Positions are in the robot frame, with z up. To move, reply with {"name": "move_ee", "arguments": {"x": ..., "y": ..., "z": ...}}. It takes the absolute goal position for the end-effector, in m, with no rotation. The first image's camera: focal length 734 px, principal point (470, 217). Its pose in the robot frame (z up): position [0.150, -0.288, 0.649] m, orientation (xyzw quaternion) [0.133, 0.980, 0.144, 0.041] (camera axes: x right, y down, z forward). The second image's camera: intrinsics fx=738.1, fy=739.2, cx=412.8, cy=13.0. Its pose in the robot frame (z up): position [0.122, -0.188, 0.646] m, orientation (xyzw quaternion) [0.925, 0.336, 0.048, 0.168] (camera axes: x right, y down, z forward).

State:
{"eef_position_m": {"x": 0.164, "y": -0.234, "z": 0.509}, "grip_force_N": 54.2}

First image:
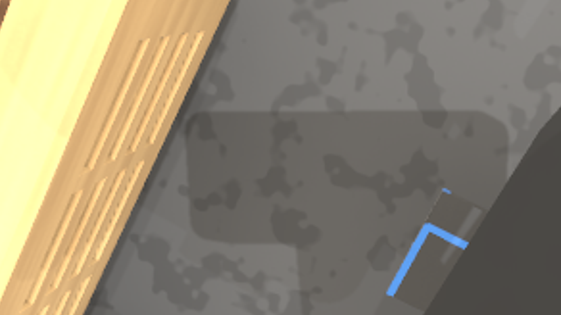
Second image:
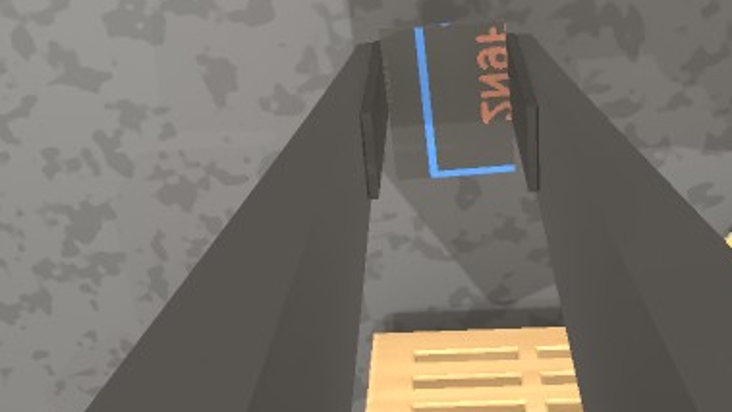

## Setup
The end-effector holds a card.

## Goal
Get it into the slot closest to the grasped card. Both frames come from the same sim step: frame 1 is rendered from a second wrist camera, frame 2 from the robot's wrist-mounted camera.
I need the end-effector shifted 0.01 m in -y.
{"name": "move_ee", "arguments": {"x": 0.164, "y": -0.244, "z": 0.509}}

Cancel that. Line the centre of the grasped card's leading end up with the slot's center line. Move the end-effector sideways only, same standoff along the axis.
{"name": "move_ee", "arguments": {"x": 0.164, "y": -0.234, "z": 0.509}}

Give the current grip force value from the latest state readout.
54.2 N
